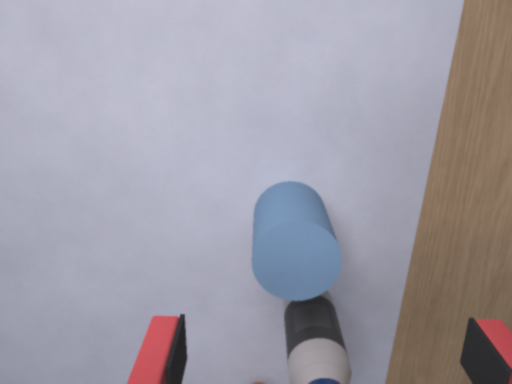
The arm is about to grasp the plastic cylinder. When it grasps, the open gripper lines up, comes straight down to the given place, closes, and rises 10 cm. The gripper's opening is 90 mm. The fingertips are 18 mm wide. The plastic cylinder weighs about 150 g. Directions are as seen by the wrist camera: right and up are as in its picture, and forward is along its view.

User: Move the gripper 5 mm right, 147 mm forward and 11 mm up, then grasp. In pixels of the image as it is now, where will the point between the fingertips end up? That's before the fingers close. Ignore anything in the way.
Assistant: (297, 247)

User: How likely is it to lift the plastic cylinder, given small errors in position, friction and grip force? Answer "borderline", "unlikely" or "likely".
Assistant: likely
